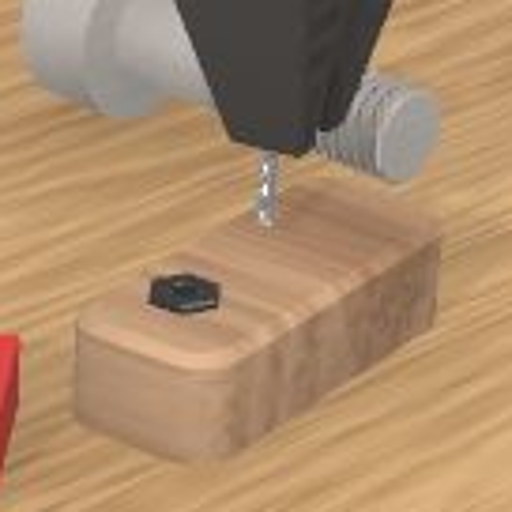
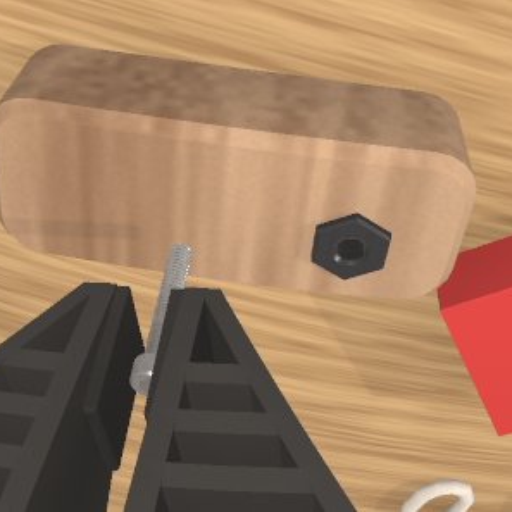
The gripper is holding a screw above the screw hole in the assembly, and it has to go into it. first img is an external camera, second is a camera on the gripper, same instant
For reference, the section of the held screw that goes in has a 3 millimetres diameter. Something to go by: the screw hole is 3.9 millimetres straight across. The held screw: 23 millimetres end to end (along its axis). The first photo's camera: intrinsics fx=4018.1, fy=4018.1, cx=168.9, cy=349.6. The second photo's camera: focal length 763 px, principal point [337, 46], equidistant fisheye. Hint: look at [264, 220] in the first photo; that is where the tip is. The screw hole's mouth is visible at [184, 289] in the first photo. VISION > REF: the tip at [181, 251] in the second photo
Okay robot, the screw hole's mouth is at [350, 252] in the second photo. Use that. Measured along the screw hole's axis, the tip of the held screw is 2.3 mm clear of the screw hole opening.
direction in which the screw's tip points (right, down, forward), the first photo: [-0.05, 0.89, 0.46]
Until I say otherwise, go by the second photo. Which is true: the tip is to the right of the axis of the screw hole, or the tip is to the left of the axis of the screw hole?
left
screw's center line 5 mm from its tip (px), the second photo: [175, 277]
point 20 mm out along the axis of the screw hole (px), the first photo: [191, 160]
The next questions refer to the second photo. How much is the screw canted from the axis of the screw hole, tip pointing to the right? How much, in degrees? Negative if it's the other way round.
0
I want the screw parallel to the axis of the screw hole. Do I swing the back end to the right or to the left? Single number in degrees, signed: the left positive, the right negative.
0
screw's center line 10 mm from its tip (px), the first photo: [268, 158]
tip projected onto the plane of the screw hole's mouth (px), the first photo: [263, 234]
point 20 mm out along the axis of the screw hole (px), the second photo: [354, 369]
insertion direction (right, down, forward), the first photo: [-0.05, 0.89, 0.46]
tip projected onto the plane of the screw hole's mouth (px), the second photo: [183, 239]
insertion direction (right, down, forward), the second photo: [-0.01, -0.45, 0.89]
